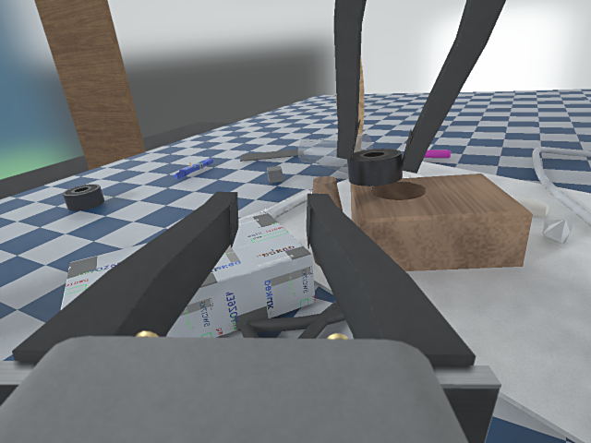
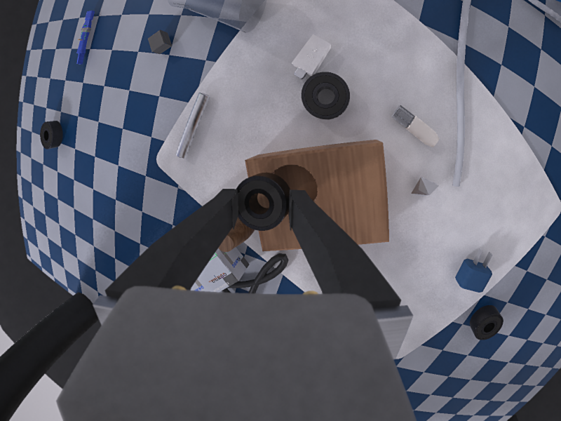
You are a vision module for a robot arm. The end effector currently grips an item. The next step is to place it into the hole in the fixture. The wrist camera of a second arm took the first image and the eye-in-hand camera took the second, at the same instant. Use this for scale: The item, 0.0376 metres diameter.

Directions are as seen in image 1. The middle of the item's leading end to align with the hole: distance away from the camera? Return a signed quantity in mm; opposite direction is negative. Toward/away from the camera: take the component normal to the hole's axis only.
4
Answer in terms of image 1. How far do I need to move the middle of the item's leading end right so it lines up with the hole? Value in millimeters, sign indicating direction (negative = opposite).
16
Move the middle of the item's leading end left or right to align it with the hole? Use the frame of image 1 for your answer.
right
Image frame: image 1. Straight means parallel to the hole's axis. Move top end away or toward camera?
toward
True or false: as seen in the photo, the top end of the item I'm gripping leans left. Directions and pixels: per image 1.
True
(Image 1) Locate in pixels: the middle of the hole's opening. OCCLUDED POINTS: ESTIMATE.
x=398, y=190
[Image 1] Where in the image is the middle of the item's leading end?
x=375, y=178
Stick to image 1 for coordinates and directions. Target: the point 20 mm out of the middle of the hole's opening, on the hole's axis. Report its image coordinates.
x=398, y=163
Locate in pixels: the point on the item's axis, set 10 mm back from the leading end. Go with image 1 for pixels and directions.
x=374, y=164
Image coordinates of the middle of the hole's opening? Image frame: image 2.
x=291, y=190
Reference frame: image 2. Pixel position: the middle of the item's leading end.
x=266, y=198
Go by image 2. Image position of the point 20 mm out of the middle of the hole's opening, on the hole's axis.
x=286, y=197
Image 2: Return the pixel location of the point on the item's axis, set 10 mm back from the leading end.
x=262, y=201
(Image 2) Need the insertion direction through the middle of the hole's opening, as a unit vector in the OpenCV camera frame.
[0.20, -0.30, 0.93]
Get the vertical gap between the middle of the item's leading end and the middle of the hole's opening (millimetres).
11
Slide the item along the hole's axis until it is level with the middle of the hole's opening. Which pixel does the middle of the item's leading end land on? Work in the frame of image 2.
x=270, y=194
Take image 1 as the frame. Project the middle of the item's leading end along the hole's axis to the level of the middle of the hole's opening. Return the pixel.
x=375, y=192
